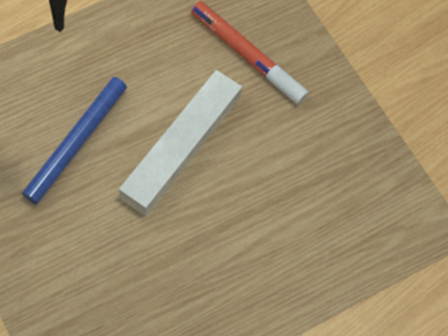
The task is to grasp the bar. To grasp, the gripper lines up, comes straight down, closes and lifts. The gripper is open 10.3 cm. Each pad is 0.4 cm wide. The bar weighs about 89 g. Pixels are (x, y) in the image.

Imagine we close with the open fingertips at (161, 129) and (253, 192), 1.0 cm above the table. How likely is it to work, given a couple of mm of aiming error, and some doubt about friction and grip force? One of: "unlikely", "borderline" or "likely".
likely
